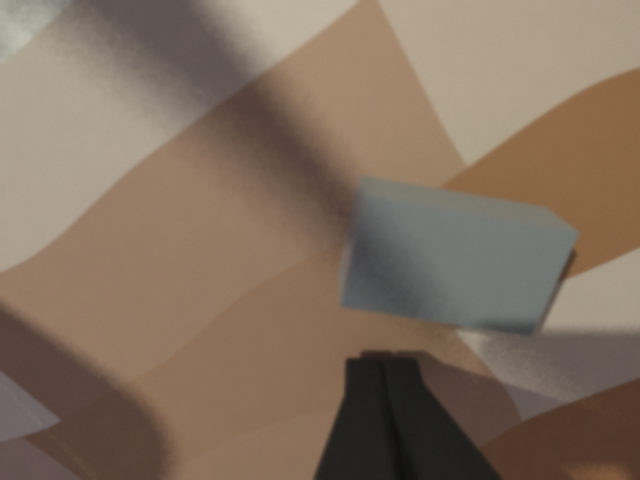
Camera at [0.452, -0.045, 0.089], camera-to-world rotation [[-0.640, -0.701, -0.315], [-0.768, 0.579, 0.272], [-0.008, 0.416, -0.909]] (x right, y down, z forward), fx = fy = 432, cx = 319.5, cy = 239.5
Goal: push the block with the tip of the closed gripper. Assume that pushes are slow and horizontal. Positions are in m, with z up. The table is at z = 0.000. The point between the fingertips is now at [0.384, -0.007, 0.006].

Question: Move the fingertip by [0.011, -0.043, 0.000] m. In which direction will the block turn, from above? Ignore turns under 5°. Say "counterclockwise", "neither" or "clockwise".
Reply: counterclockwise
